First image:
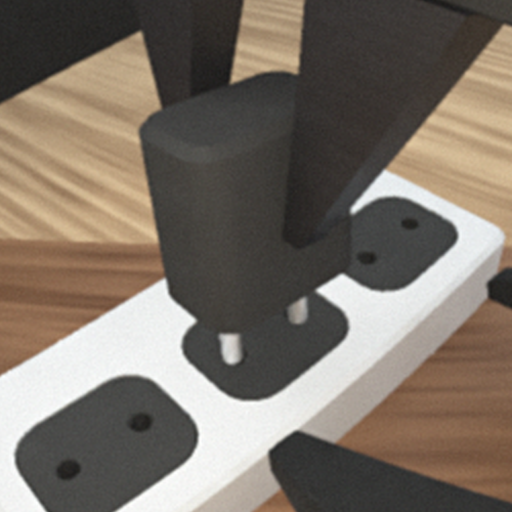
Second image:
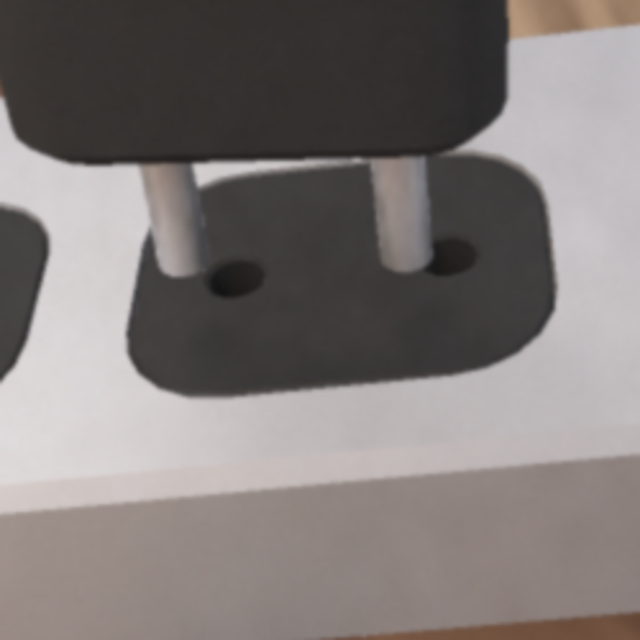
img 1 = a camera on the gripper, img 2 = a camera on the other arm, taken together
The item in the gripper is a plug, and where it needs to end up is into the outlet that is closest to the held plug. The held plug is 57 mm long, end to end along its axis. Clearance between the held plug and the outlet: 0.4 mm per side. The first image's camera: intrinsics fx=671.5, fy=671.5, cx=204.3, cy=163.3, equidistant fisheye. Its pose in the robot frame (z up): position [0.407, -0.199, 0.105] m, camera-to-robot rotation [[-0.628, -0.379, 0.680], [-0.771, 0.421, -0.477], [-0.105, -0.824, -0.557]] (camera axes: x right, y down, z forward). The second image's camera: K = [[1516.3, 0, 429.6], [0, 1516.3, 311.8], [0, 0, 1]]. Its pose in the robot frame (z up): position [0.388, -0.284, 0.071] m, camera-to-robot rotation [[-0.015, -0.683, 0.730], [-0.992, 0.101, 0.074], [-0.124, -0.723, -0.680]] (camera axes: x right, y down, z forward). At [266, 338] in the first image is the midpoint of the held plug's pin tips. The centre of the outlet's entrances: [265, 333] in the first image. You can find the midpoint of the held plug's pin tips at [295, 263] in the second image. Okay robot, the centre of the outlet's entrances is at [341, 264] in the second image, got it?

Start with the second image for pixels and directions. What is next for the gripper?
Swing the plug's back end 5° to the left and 5° toward the viewer, pivoting on its tip. Turn it 3° anticlockwise, as seen from its back end. Shift the plug 3.8 mm to the right and 3.2 mm away from the viewer. Then push it straight in.

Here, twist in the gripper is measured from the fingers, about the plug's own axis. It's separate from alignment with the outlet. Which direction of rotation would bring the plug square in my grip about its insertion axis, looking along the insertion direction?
Counterclockwise
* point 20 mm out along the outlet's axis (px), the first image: [261, 273]
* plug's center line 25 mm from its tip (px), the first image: [258, 249]
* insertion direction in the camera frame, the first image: [0.11, 0.82, 0.56]
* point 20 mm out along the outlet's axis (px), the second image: [300, 77]
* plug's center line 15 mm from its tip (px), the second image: [273, 109]
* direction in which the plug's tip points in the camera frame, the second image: [0.06, 0.79, 0.61]
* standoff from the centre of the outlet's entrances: 4.0 mm
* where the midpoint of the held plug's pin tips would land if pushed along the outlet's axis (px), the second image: [304, 298]
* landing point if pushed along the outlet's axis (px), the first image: [267, 349]

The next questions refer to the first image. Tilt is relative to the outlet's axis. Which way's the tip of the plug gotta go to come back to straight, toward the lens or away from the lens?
Away
